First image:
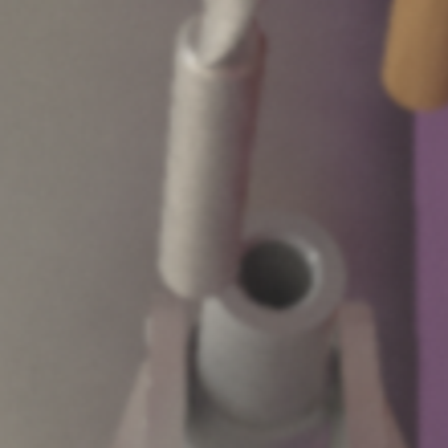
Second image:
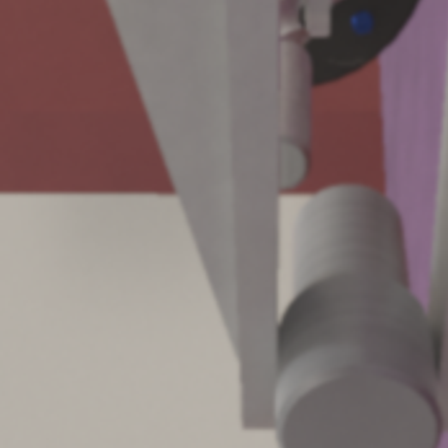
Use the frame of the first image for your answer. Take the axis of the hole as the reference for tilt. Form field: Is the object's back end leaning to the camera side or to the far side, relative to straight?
The back end leans 4° to the far side.
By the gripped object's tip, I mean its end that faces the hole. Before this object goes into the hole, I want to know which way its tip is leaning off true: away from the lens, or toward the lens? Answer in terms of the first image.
Toward the lens
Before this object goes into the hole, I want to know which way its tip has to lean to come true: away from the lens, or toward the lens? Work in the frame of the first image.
Away from the lens
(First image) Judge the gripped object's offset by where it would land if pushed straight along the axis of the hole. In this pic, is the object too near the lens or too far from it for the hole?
Too near
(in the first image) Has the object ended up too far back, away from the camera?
No
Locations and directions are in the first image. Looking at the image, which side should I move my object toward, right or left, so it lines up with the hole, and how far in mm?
Right, 7 mm
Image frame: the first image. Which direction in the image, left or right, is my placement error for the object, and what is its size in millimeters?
Left, 7 mm
